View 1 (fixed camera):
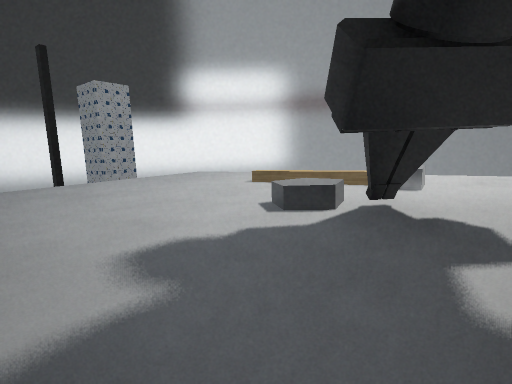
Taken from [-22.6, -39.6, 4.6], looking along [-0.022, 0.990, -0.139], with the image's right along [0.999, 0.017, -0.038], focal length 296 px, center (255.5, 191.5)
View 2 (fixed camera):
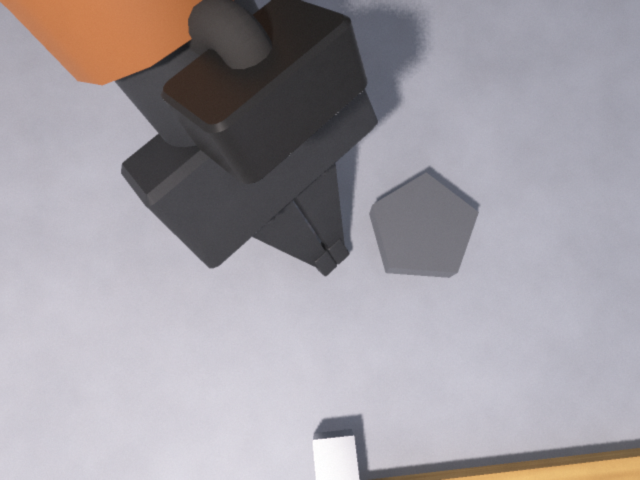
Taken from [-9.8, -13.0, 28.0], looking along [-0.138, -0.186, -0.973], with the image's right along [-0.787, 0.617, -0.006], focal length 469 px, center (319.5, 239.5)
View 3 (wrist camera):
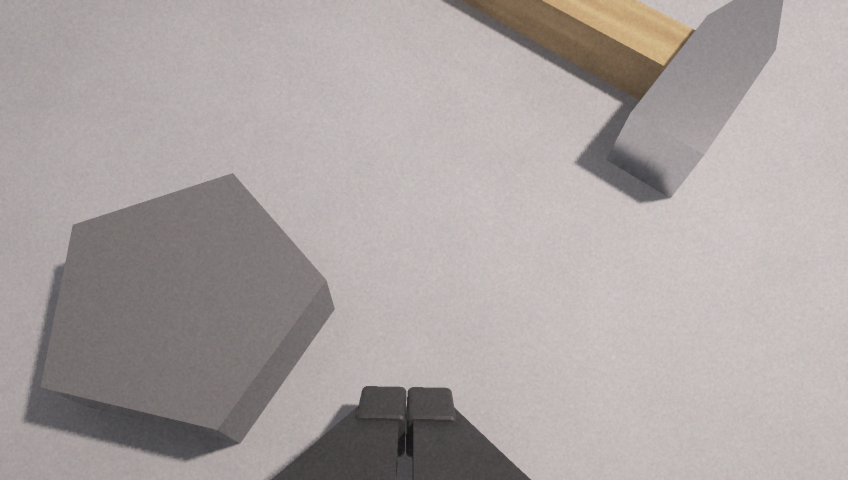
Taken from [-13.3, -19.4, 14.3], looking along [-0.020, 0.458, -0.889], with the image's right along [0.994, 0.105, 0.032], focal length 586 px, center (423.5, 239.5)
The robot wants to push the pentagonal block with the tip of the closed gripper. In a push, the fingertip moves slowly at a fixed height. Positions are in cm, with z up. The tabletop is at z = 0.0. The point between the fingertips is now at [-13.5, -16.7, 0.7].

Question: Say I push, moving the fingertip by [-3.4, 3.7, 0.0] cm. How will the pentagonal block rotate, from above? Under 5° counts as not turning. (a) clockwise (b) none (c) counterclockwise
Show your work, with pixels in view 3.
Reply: The push goes from [406, 405] to [291, 243].
In view 3, it goes mostly up.
The center of mass is at [193, 306].
The push's line passes right of the center of mass.
Pushing up, right of the center of mass, turns it counterclockwise.
Answer: c

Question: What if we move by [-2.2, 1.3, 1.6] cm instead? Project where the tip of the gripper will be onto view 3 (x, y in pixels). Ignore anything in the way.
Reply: [312, 317]

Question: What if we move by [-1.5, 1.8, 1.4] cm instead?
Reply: [350, 301]
